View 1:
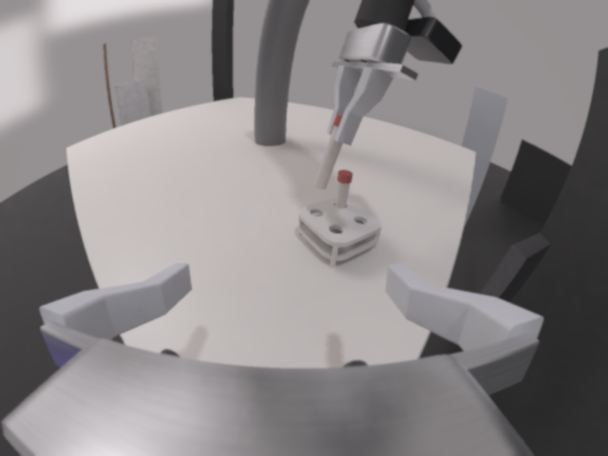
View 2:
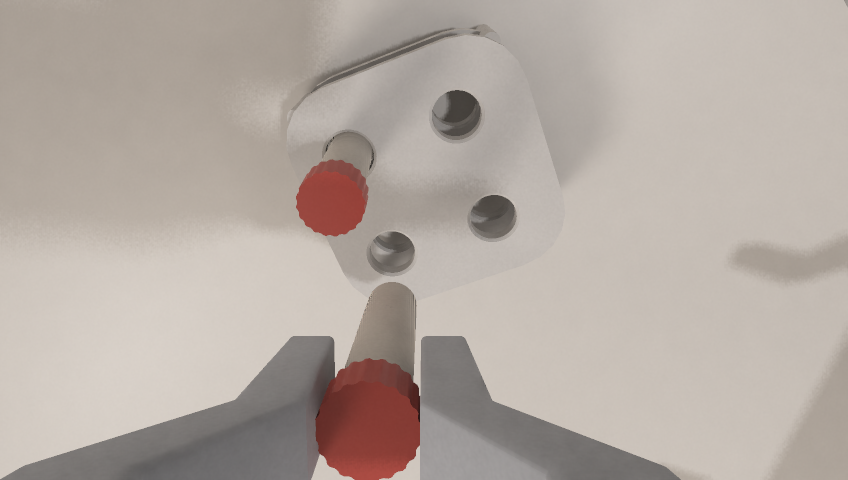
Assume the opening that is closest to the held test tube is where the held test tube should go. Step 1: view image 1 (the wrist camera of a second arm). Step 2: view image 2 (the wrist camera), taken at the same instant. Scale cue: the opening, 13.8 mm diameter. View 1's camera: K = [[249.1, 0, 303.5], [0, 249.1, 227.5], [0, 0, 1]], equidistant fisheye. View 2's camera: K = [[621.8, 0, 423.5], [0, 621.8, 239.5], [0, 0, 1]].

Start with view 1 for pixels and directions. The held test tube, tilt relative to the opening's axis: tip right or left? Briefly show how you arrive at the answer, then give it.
Tip at x=319, y=186
30 mm back along its center line: x=330, y=158
If it were straight, that would be at x=322, y=157
The difference has a component of 7.7 px right
At about 1.1 px/mm, that's 7.7 / 1.1 = 7.0 mm
Its rear end leans asin(7.0 / 30) = 13° that way, so its tip points left
Answer: Left

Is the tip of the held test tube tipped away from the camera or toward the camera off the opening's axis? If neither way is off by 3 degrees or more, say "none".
Toward

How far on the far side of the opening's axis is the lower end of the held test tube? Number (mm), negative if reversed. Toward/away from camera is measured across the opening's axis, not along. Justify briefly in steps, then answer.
View 1: tip at x=319, y=186, opening at x=317, y=212
View 2: tip at x=392, y=304, opening at x=392, y=253
Let g be the gap along the axis, d the offset away from view 1's camera, and s the offset to the right in view 1
s ≈ 0.2 mm
In view 1 it looks 25.2 mm out along the axis: 0.84 g + 0.54 d = 25.2
In view 2 it looks 1.5 mm across the axis (right is positive): -0.98 d + 0.19 s = 1.5
Solving: g = 31.0 mm, d = -1.5 mm
Answer: -1.5
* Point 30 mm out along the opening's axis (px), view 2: x=386, y=302
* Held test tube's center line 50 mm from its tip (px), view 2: x=378, y=379
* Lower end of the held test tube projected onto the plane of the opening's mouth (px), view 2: x=396, y=254
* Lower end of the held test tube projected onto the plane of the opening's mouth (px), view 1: x=317, y=213
